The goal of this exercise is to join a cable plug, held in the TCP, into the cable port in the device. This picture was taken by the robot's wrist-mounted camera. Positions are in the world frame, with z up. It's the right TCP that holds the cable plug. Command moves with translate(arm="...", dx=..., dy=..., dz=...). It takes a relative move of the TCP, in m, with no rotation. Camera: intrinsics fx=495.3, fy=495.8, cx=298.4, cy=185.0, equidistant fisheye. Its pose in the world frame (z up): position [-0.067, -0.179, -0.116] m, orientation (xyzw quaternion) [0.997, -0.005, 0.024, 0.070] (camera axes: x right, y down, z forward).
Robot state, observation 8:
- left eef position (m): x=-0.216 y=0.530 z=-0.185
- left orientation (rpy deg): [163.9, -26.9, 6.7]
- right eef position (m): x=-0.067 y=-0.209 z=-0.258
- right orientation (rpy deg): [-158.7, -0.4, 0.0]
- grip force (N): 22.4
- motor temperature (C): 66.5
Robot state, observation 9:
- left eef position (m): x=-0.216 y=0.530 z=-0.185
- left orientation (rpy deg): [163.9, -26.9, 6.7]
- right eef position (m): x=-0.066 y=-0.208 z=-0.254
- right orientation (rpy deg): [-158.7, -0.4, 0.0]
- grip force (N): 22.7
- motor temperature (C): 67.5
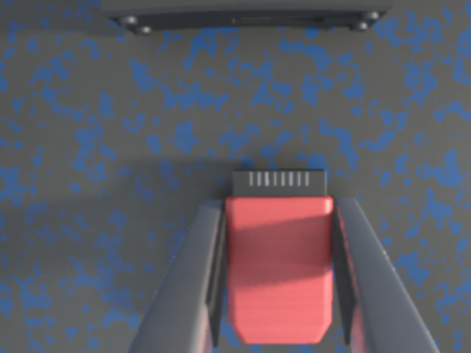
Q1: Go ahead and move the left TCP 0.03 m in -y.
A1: translate(arm="left", dx=0.000, dy=-0.030, dz=0.000)
